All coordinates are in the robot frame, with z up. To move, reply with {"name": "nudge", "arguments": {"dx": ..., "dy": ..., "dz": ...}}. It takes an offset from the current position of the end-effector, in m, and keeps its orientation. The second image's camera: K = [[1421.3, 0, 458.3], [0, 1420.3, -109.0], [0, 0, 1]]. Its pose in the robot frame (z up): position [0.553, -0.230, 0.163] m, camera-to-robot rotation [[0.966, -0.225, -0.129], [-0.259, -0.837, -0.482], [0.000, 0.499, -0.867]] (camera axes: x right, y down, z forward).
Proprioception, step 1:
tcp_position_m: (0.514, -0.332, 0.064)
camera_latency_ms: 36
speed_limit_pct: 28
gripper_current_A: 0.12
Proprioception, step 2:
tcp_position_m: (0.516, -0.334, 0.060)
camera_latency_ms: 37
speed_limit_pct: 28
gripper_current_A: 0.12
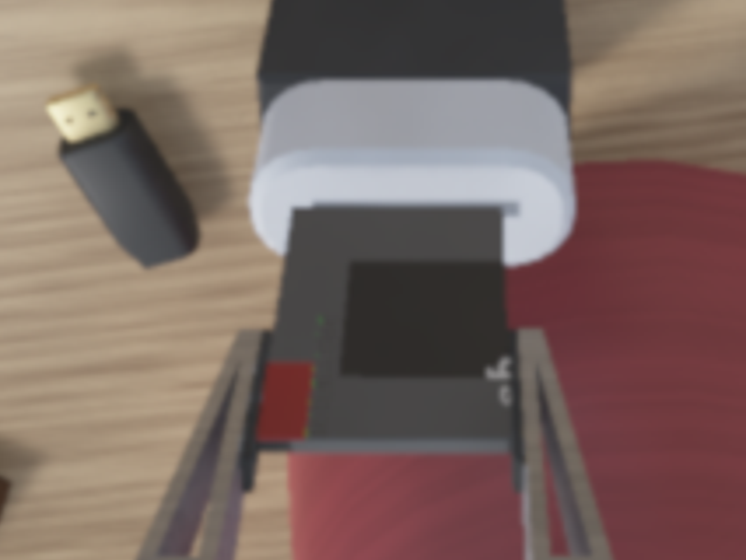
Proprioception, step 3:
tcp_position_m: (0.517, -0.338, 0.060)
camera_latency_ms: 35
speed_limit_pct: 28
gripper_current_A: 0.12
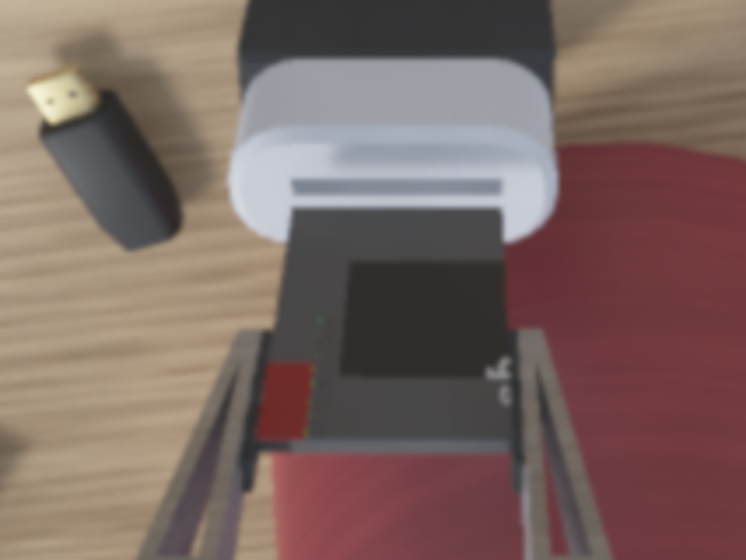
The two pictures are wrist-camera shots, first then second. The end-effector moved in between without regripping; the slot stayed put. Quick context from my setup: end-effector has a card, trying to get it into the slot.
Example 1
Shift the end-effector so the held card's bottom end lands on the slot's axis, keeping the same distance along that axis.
{"name": "nudge", "arguments": {"dx": 0.000, "dy": 0.000, "dz": 0.000}}
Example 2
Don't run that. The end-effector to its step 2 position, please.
{"name": "nudge", "arguments": {"dx": -0.001, "dy": 0.004, "dz": 0.000}}
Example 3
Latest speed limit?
28%
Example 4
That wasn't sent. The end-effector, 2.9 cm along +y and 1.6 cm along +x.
{"name": "nudge", "arguments": {"dx": 0.016, "dy": 0.029, "dz": 0.000}}
